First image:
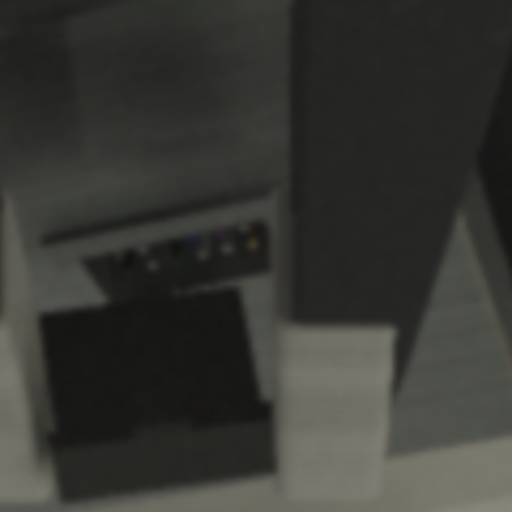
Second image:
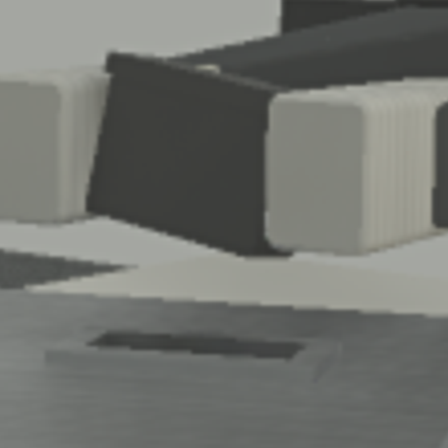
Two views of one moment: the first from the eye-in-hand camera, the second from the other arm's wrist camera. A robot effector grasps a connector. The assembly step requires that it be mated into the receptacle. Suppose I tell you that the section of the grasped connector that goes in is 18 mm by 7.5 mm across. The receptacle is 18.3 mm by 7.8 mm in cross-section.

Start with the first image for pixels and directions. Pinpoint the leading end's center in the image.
(141, 324)
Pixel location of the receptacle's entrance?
(185, 264)
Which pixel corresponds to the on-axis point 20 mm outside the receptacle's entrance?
(187, 458)
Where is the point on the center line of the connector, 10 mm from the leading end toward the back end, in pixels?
(158, 418)
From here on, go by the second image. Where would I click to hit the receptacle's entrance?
(197, 344)
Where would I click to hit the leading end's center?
(187, 235)
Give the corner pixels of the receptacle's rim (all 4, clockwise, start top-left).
(83, 346), (108, 330), (308, 343), (290, 359)
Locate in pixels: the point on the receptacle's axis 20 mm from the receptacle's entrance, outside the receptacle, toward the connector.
(204, 117)
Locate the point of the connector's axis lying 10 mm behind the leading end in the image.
(210, 126)
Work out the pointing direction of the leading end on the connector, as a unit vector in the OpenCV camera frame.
[-0.21, 0.98, 0.03]
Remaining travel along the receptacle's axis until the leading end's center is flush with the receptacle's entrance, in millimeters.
8.9 mm
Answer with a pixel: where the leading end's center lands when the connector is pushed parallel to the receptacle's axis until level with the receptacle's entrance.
(184, 333)
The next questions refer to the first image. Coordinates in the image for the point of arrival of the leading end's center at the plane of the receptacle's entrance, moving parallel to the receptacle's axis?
(141, 237)
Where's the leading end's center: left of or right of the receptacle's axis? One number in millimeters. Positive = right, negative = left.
-4.0
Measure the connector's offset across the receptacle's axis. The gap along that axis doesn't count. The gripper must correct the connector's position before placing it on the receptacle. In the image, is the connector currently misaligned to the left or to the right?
To the left
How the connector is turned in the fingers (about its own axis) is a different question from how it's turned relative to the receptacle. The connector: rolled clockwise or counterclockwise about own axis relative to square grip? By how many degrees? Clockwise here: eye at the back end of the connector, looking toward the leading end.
Counterclockwise, 0.4°
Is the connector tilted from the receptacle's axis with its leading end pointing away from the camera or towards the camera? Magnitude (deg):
Away, 5.7°
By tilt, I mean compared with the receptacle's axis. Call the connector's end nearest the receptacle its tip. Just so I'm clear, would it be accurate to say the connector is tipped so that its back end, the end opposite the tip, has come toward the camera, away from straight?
Yes
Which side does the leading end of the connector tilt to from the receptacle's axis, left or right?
Left
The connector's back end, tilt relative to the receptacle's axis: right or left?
Right
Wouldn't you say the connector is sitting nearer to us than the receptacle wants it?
Yes
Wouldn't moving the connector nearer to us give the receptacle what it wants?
No
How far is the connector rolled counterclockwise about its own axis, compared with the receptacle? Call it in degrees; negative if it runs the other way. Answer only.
-17.9
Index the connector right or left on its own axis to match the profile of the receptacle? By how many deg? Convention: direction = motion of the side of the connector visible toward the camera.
Left, 17.9°
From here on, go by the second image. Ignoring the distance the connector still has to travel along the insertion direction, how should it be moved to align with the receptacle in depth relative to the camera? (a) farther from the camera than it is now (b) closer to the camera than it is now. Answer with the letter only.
b
